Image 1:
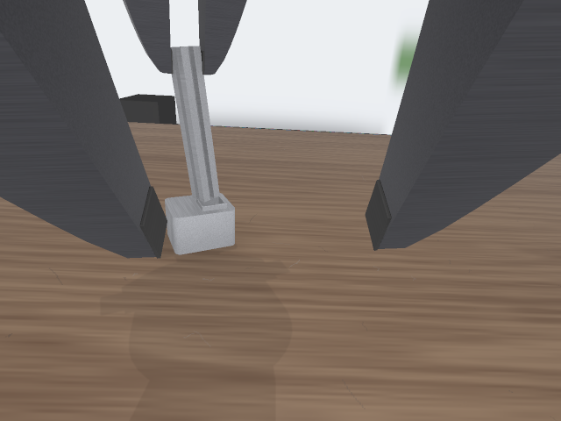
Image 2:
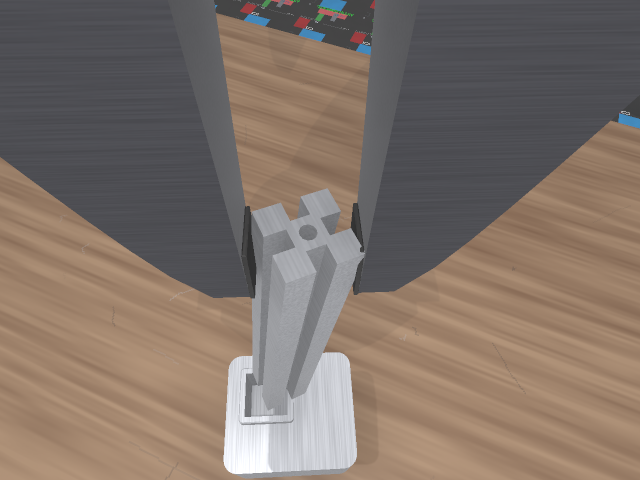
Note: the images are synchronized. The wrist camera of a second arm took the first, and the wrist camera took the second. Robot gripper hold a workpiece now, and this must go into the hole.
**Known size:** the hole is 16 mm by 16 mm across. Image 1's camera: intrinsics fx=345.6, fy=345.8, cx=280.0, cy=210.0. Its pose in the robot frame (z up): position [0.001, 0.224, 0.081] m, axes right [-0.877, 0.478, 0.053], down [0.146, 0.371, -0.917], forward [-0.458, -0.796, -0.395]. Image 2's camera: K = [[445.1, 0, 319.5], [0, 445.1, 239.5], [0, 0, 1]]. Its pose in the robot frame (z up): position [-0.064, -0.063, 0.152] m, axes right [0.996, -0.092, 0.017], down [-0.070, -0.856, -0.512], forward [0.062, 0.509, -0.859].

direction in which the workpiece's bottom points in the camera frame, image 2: [-0.13, 0.52, 0.85]
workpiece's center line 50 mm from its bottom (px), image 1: (196, 132)
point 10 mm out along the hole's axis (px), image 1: (211, 188)
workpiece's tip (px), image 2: (278, 382)
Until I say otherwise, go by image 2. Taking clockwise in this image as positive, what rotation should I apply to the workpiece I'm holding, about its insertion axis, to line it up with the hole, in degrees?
+23°
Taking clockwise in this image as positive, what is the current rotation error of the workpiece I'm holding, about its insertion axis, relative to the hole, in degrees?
-23°
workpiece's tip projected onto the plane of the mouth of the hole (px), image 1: (206, 202)
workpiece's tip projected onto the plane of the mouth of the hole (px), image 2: (279, 385)
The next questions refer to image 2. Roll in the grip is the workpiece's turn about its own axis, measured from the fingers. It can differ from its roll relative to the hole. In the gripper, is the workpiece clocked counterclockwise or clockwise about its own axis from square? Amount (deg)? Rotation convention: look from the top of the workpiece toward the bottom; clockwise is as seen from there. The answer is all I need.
counterclockwise, 23 deg
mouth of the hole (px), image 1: (211, 200)
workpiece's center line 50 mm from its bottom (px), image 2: (287, 338)
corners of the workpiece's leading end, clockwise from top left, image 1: (192, 197), (207, 191), (219, 195), (204, 202)
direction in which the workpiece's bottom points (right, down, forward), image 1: [0.04, 0.90, 0.44]
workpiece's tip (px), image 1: (206, 196)
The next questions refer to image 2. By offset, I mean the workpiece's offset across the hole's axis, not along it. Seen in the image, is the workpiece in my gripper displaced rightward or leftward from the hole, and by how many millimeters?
Rightward, 4.9 mm
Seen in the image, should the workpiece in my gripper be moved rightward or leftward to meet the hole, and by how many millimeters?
Leftward, 4.9 mm
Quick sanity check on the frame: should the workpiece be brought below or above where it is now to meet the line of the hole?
Below
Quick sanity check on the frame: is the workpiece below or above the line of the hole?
Above
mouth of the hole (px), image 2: (266, 393)
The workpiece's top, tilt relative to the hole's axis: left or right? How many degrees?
right, 6 deg
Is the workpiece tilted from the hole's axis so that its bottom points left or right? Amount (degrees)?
left, 6 deg
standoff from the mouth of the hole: 5.0 mm
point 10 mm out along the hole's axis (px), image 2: (263, 387)
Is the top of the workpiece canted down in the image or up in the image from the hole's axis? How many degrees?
up, 1 deg
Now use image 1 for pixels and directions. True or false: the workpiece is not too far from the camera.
True
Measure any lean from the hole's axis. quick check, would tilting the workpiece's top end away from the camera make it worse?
no
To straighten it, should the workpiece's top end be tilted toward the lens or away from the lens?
Away from the lens, 2 degrees.
